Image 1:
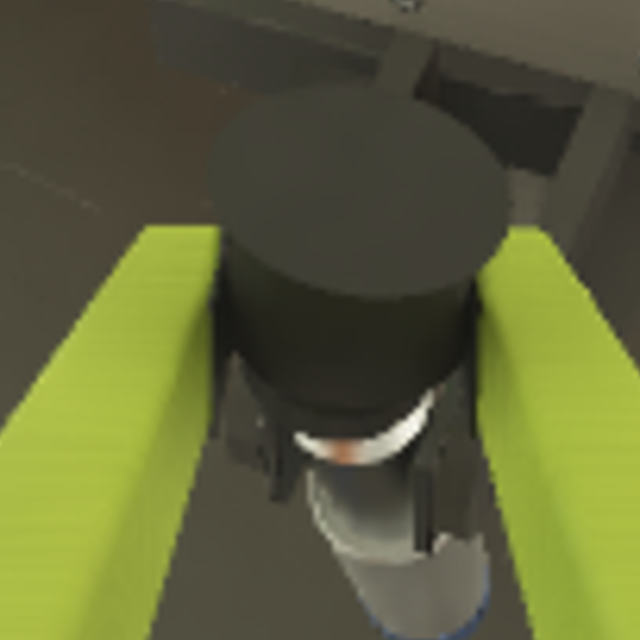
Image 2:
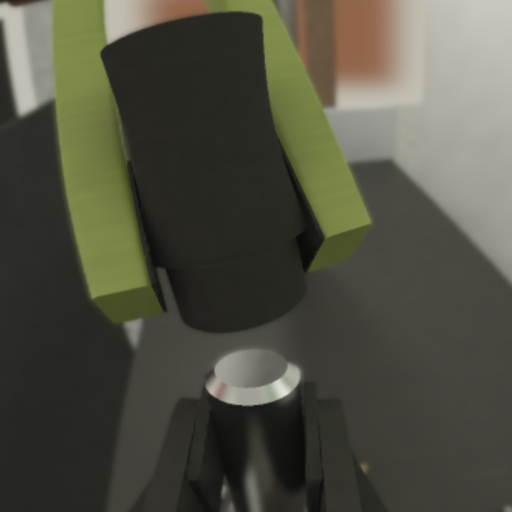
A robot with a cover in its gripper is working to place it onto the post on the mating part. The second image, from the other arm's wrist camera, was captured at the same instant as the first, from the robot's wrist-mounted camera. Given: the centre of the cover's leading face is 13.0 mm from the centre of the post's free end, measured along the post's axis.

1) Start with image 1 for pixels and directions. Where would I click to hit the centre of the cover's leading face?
(339, 346)
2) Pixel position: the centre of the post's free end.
(353, 385)
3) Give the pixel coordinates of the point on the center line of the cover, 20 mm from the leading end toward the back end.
(348, 279)
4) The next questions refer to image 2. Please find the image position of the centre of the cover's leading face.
(243, 300)
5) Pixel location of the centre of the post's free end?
(251, 367)
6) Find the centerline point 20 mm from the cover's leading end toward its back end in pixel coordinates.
(211, 177)
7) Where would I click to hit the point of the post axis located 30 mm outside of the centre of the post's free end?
(233, 193)
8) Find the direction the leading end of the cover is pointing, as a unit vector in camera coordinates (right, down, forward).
[0.21, 0.97, 0.12]
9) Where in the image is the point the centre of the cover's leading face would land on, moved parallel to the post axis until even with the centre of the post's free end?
(251, 367)
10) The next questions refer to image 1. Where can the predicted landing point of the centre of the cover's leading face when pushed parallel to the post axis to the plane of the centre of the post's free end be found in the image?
(353, 384)
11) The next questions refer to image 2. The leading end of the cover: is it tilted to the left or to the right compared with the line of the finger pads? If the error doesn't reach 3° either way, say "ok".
ok
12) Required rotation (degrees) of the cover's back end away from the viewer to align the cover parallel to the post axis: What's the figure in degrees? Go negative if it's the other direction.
1
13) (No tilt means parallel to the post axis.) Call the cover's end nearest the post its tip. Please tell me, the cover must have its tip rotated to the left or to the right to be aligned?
To the left.
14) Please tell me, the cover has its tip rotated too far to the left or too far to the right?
Too far to the right.
